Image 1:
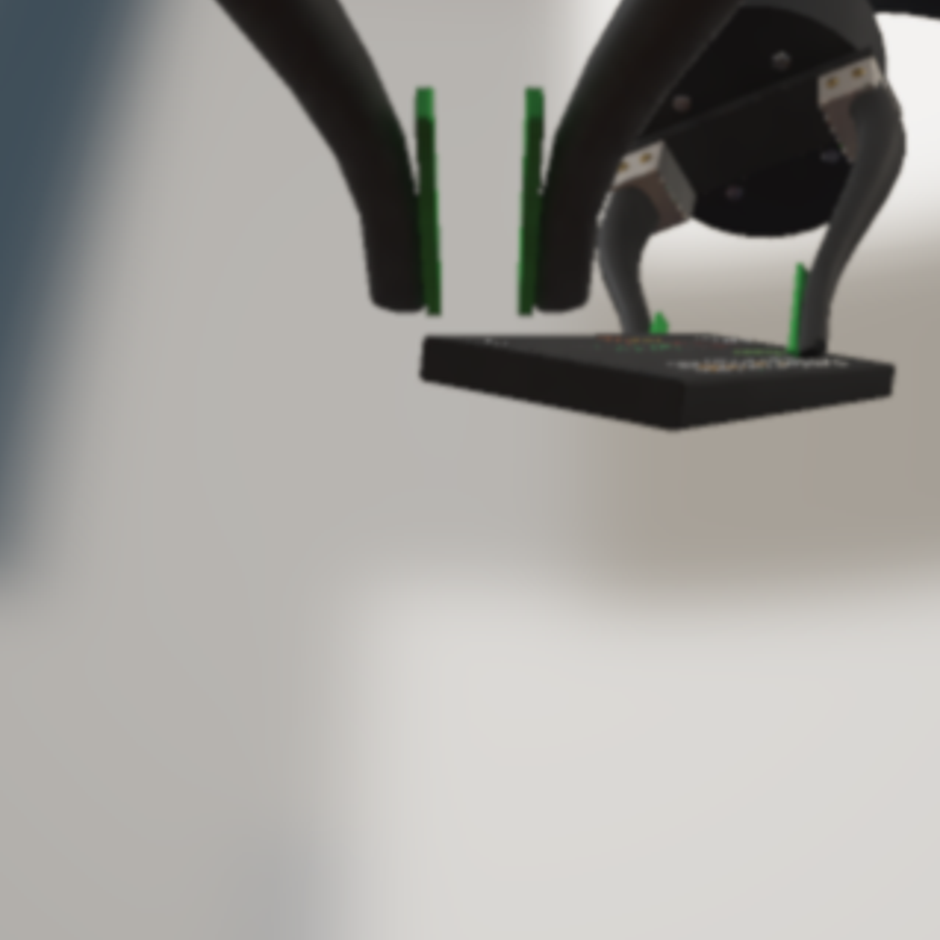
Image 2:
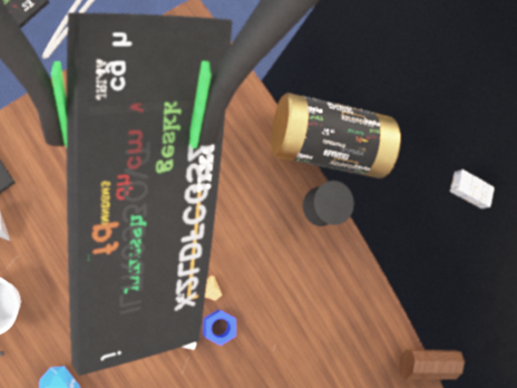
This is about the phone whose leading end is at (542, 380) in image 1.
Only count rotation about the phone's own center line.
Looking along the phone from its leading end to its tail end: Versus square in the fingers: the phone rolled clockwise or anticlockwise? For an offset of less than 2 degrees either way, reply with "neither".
clockwise
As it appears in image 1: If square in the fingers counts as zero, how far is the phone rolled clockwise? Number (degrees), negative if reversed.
25.6
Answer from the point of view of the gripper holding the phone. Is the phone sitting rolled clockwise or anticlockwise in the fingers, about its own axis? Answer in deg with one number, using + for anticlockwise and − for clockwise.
25.6
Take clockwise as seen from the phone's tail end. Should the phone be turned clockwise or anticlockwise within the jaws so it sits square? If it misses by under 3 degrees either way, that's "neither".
clockwise
